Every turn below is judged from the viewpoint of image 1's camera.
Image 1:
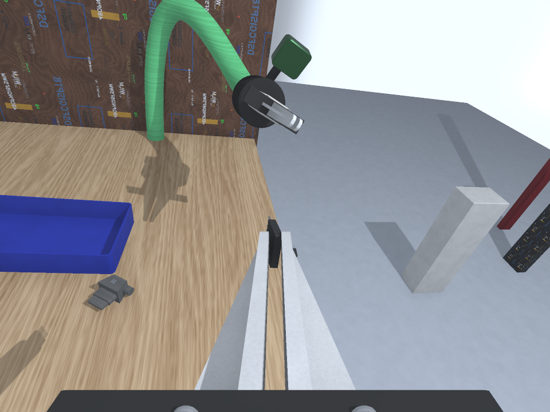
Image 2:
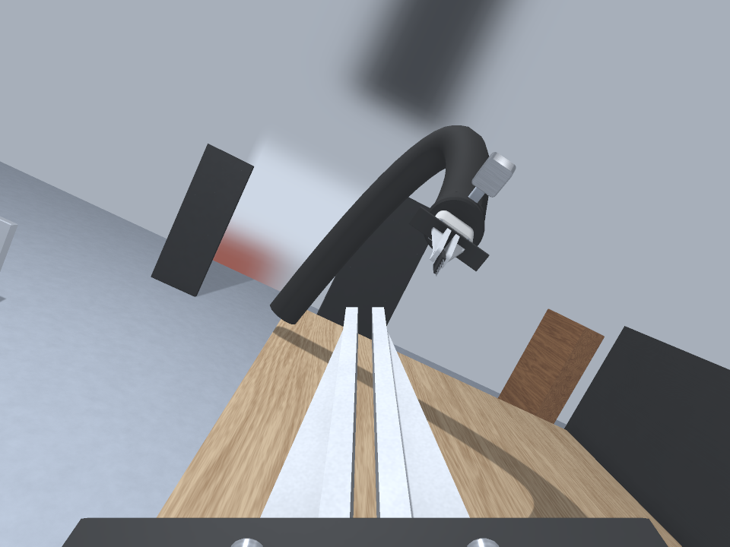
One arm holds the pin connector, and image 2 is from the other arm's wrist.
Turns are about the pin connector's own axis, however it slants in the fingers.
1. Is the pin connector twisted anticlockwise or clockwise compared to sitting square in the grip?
clockwise
